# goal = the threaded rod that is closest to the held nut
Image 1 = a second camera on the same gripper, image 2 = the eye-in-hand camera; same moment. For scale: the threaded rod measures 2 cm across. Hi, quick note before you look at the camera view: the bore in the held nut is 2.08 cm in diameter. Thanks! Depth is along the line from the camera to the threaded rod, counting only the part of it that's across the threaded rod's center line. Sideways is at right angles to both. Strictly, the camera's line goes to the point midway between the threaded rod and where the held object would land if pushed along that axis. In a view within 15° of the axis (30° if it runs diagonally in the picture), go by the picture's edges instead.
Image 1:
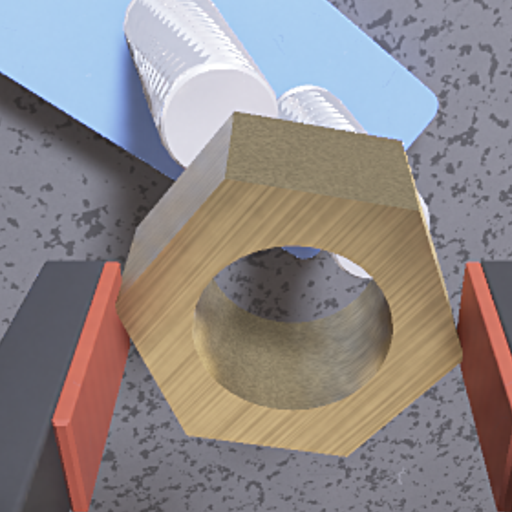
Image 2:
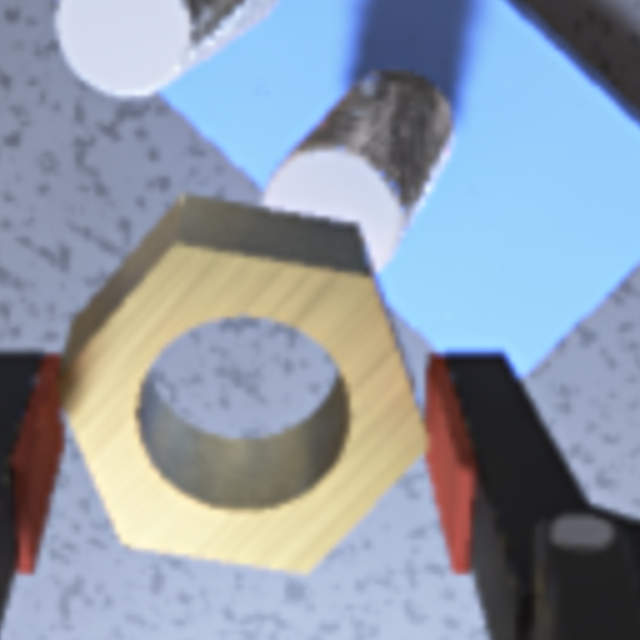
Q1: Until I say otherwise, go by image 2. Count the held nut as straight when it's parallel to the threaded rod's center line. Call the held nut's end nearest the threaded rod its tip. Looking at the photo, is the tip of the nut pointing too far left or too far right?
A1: It's pointing too far left.
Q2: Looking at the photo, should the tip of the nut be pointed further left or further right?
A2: It should be pointed further right.
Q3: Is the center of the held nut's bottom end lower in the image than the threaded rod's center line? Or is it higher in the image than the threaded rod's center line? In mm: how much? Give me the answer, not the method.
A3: lower, 1.6 mm
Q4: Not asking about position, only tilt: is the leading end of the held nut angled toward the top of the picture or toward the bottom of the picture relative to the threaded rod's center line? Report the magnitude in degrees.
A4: 0°
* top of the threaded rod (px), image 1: [221, 124]
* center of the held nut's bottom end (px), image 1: [292, 251]
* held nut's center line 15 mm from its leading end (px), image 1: [292, 322]
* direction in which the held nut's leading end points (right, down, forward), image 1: [0.00, -0.59, 0.81]
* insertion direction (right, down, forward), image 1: [-0.26, -0.58, 0.78]
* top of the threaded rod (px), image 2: [329, 218]
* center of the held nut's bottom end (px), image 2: [243, 349]
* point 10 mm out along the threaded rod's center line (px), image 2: [313, 241]
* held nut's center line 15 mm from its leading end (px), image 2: [243, 408]
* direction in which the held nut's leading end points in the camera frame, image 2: [0.00, -0.22, 0.97]
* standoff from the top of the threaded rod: 43.8 mm
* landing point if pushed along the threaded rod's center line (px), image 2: [329, 229]
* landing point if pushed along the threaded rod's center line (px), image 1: [221, 115]
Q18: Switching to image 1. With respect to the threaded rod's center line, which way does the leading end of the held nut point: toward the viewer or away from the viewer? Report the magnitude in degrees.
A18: away, 7°
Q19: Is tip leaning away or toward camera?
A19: away
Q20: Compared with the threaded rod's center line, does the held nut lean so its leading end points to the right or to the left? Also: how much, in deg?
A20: right, 14°
